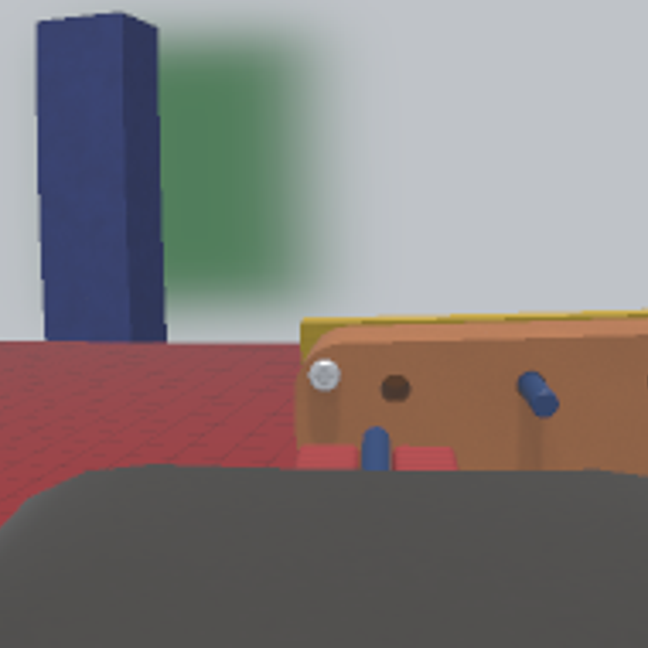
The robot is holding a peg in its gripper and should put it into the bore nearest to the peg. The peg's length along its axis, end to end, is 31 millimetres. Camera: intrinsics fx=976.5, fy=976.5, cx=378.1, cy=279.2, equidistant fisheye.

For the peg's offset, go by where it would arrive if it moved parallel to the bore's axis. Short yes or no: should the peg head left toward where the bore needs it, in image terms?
No
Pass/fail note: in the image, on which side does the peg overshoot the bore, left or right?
Left
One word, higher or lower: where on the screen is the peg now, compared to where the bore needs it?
lower
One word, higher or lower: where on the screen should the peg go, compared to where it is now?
higher
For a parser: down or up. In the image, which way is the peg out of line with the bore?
down
